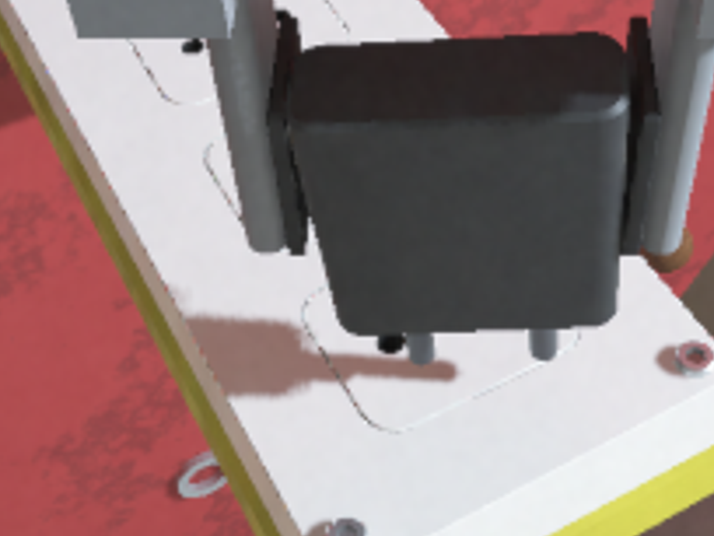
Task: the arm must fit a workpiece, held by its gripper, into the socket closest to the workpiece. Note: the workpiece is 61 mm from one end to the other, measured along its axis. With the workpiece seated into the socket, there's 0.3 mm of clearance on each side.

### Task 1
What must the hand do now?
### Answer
Swing the workpiece's rear end 3.7° to the right and 2.6° further from the camera, pivoting on its leading end. Turn it 30.3° anticlockwise, as seen from its rear end. Move the workpiece 0.67 cm to the left and 1.21 cm further from the camera. Then push it straight in.
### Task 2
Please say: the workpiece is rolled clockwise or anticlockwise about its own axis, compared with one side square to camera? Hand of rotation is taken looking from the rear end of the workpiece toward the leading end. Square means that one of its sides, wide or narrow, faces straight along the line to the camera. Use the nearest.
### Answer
Clockwise
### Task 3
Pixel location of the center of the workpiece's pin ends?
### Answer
[482, 353]
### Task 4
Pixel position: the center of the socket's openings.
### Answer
[440, 318]
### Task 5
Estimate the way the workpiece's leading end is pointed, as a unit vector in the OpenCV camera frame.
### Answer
[0.06, 0.60, 0.80]
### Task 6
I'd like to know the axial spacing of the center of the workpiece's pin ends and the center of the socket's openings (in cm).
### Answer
0.73
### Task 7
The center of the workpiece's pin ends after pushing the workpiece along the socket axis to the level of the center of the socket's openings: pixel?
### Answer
[482, 379]
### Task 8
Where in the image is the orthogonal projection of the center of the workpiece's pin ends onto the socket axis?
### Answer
[440, 292]
